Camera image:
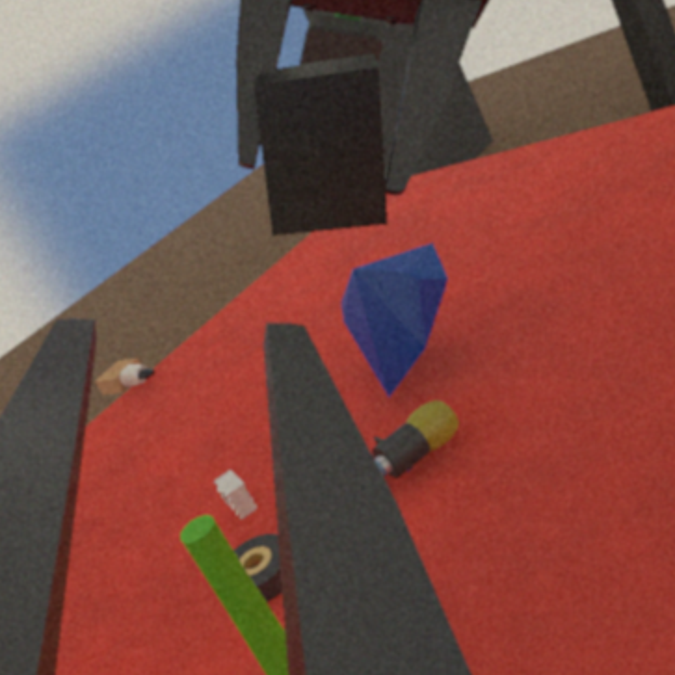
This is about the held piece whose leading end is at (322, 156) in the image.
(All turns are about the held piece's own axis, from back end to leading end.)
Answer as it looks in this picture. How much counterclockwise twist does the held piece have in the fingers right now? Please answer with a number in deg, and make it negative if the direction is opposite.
17

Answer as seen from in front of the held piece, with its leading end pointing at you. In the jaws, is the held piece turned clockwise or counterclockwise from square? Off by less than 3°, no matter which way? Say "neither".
Counterclockwise

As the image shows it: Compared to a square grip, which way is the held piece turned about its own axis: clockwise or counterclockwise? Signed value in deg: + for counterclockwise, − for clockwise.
17

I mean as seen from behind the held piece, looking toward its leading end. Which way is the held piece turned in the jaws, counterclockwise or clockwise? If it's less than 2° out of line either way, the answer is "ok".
Clockwise
